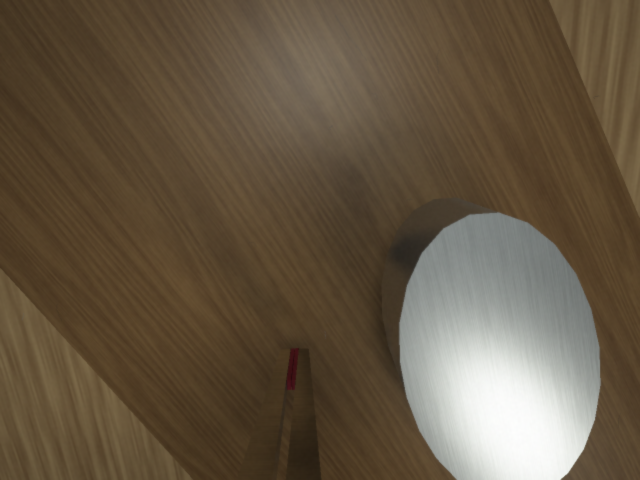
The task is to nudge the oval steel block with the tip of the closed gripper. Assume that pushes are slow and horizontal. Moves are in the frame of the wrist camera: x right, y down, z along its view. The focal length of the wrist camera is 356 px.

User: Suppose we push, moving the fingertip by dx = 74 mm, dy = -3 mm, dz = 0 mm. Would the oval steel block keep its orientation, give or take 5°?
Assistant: Yes

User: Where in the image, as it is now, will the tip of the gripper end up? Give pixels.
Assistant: (451, 346)
